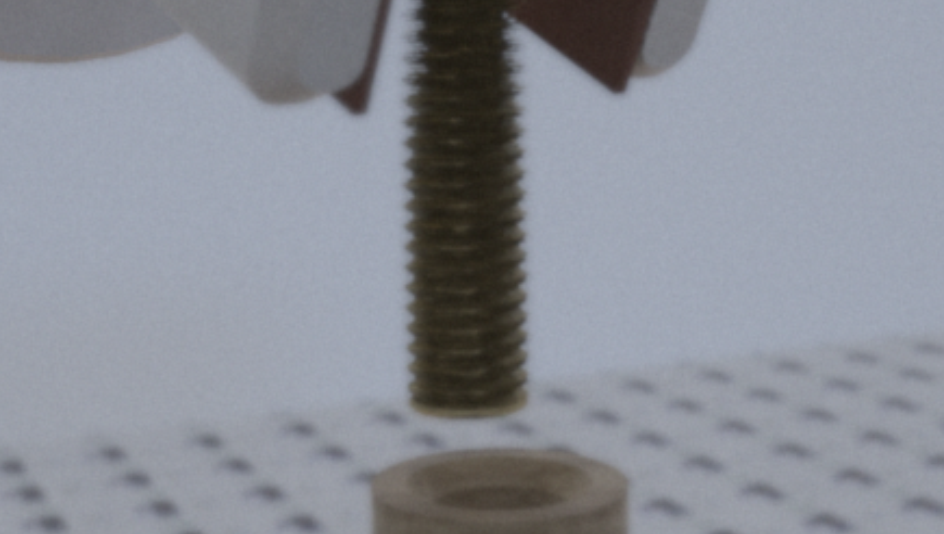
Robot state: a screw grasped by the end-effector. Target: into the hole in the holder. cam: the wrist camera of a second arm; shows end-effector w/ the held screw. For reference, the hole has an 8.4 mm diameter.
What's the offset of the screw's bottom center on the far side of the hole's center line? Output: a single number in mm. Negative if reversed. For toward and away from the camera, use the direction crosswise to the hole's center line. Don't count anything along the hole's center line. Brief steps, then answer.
Bottom at [468, 405], hole at [499, 481]
Gap along the axis ≈ 3.3 mm
Pushed straight in, it lands at [468, 456]
Its miss has a component of 26.1 px away from the camera
Scale that way ≈ 4.51 px/mm
Offset = 26.1 / 4.51 = 5.8 mm
Answer: 5.8
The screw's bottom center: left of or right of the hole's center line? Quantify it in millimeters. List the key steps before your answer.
Bottom at [468, 405], hole at [499, 481]
Gap along the axis ≈ 3.3 mm
Pushed straight in, it lands at [468, 456]
Its miss has a component of 29.8 px left
Scale that way ≈ 16.08 px/mm
Offset = 29.8 / 16.08 = 1.9 mm
Answer: Left, 1.9 mm
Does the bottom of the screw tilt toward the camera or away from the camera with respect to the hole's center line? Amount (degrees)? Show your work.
Bottom at [468, 405]
20 mm back along its center line: [463, 86]
If it were straight, that would be at [463, 86]
The difference has a component of 0.0 px away from the camera
At about 1.15 px/mm, that's 0.0 / 1.15 = 0.0 mm
Its tail end leans asin(0.0 / 20) = 0° that way
Answer: 0 degrees
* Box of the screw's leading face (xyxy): [408, 391, 528, 421]
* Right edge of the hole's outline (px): [568, 481]
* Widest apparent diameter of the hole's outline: 138 px
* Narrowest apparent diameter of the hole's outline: 40 px
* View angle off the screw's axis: 76 degrees
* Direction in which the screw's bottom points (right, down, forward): [0.02, 0.97, 0.23]
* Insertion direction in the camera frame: [0.02, 0.97, 0.23]
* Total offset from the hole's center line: 6.1 mm
